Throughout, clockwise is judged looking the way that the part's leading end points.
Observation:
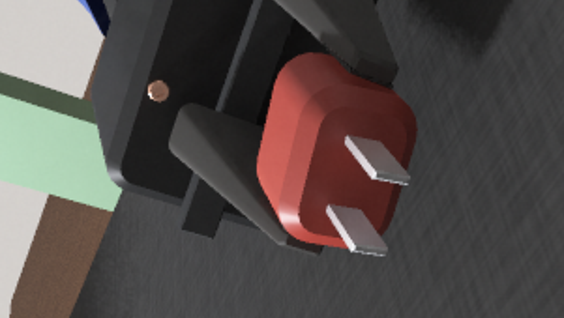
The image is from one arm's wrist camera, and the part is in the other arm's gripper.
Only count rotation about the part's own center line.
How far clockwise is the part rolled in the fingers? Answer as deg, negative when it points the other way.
7.8

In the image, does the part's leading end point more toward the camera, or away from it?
toward
